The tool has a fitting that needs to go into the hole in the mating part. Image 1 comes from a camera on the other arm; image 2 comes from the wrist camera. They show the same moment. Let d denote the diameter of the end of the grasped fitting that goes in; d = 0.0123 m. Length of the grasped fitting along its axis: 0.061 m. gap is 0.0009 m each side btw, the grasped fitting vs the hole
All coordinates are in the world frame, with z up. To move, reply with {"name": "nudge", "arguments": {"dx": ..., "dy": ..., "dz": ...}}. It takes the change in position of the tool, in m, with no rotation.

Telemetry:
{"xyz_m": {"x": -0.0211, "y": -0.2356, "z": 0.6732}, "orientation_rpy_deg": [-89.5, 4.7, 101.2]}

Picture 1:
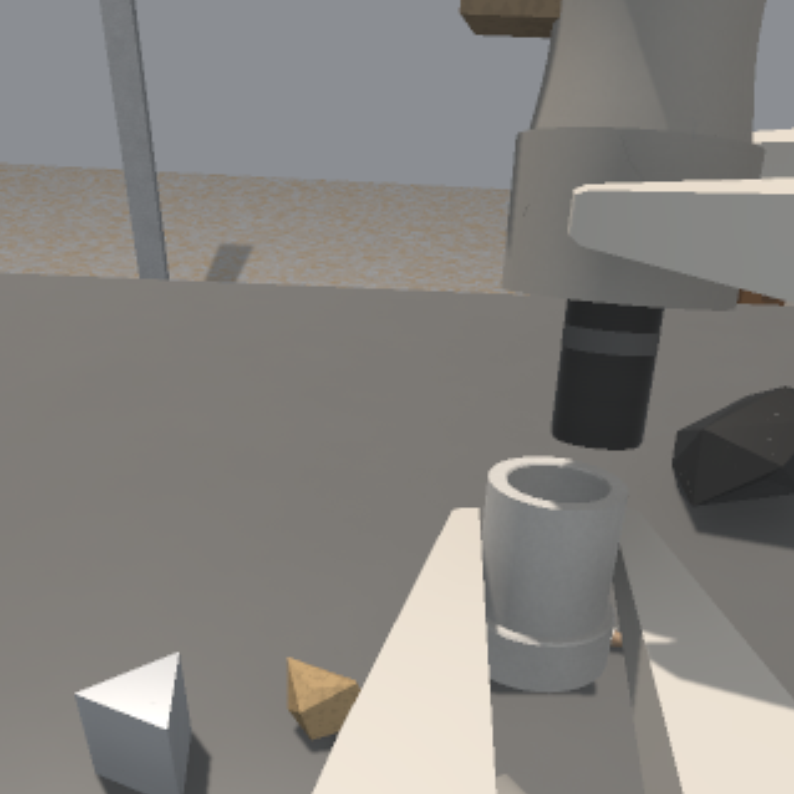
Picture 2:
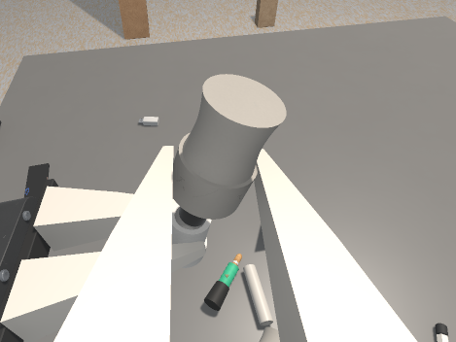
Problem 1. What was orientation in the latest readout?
[-89.5, 4.7, 101.2]

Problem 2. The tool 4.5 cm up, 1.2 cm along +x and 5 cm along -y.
{"name": "nudge", "arguments": {"dx": 0.0120, "dy": -0.0500, "dz": 0.0450}}
